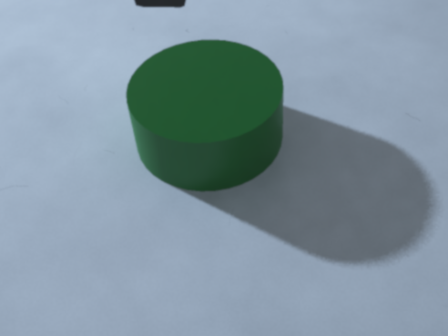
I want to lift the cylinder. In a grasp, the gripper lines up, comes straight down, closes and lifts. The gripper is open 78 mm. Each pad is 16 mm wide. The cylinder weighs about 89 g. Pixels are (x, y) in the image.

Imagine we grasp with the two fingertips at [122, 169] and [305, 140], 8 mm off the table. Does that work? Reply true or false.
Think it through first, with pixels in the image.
Way in: clear.
The fingers overlap it by 21 mm from their tips.
Width at the pads: 62 mm
Once gripped, the pads press on it about 20° from head-on.
Weight: about 89 g
Center of mass: [207, 111], 20 mm horizontally from the middle of where it's gripped
The pads can hold that.
Answer: true
